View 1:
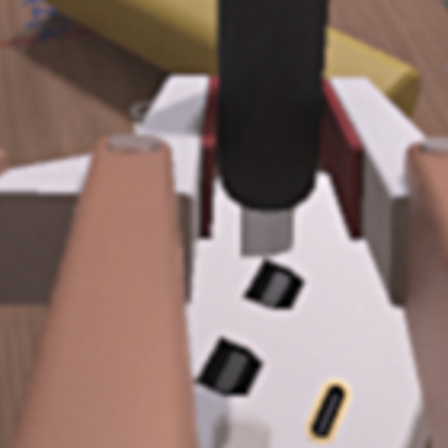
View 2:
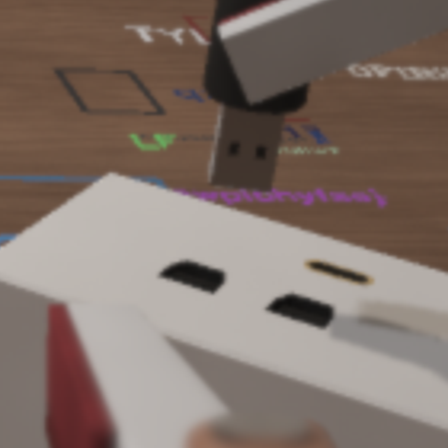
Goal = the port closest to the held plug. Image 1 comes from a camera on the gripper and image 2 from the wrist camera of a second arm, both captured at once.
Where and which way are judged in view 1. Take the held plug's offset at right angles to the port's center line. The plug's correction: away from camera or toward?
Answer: Away from the camera.
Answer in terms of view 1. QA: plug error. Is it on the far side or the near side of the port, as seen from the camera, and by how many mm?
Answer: Near side, 3.5 mm
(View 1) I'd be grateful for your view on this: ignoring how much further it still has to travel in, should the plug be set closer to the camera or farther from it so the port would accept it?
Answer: farther
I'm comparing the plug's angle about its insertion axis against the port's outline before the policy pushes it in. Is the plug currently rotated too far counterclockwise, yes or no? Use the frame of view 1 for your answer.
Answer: Yes.
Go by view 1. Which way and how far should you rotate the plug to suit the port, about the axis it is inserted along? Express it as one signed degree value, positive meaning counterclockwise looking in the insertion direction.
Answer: -25°
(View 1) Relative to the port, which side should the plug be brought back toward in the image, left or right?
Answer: Right
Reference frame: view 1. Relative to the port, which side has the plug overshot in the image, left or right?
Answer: Left
